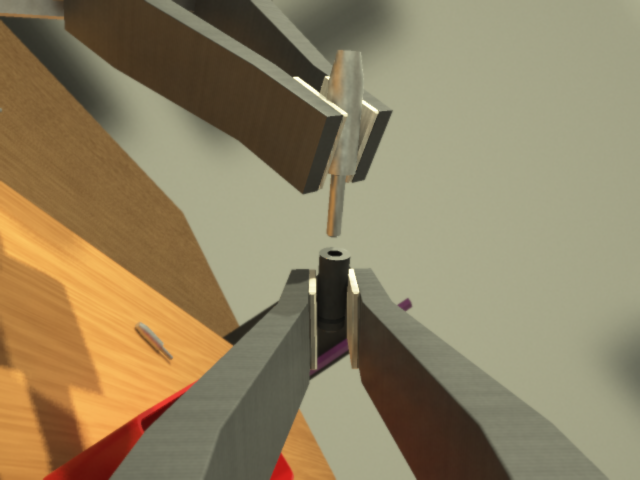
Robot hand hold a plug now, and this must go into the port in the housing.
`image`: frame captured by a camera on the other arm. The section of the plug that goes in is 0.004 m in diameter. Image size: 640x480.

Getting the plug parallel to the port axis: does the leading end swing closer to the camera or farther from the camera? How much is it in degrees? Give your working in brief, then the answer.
Leading end at [333, 235]
30 mm back along its center line: [342, 125]
If it were straight, that would be at [341, 126]
The difference has a component of 0.9 px farther from the camera
At about 0.6 px/mm, that's 0.9 / 0.6 = 1.5 mm
Its back end leans asin(1.5 / 30) = 3° that way, so its leading end points closer to the camera
Final answer: farther, 3 degrees
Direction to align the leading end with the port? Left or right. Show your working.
Leading end at [333, 235], port at [335, 253]
Gap along the axis ≈ 5.6 mm
Pushed straight in, it lands at [332, 254]
Its miss has a component of 2.9 px left
Scale that way ≈ 3.54 px/mm
Offset = 2.9 / 3.54 = 0.8 mm
Final answer: right
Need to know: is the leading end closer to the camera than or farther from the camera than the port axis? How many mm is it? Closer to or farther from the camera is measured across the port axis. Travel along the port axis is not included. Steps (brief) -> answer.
Leading end at [333, 235], port at [335, 253]
Gap along the axis ≈ 5.6 mm
Pushed straight in, it lands at [332, 254]
Its miss has a component of 1.1 px closer to the camera
Scale that way ≈ 1.44 px/mm
Offset = 1.1 / 1.44 = 0.8 mm
Final answer: closer, 0.8 mm
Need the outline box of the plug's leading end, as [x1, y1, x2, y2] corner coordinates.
[328, 234, 338, 237]
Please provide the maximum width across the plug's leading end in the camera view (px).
10 px
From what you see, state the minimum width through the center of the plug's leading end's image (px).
3 px
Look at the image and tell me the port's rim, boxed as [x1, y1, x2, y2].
[327, 250, 342, 256]
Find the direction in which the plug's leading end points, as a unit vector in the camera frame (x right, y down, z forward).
[-0.07, 0.94, 0.33]
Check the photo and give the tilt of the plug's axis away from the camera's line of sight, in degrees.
71 degrees
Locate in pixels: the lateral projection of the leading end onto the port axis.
[336, 235]
